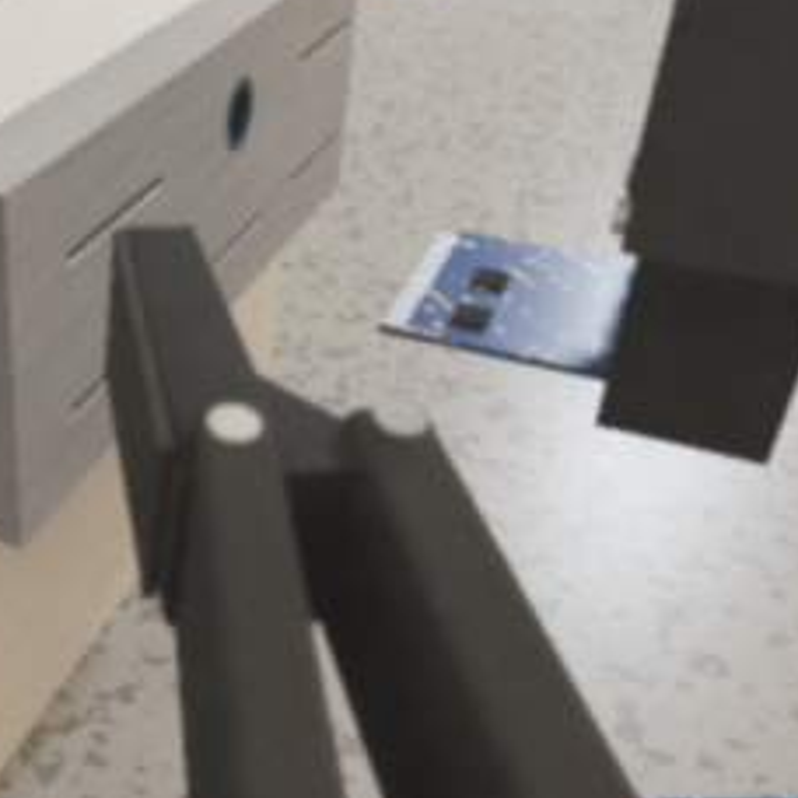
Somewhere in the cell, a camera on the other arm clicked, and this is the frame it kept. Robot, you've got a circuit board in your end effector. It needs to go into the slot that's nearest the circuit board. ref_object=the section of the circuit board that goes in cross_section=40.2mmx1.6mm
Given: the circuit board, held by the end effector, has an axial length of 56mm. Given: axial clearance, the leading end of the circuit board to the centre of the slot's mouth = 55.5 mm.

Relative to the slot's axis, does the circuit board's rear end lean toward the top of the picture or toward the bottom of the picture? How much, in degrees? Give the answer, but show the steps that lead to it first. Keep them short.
Leading end at (409, 276)
30 mm back along its center line: (598, 313)
If it were straight, that would be at (598, 313)
The difference has a component of 0.0 px toward the top of the picture
At about 6.26 px/mm, that's 0.0 / 6.26 = 0.0 mm
Its rear end leans asin(0.0 / 30) = 0° that way
=> 0°

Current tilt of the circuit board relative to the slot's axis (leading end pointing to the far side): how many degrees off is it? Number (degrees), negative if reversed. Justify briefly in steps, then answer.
If it were straight, the circuit board would be seen about 80° from end-on
It's seen about 80° from end-on
Its rear end leans 80 - 80 = 0°
=> 0

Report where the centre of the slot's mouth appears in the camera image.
(119, 216)

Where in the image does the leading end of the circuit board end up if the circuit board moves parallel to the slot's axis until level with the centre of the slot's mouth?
(120, 218)
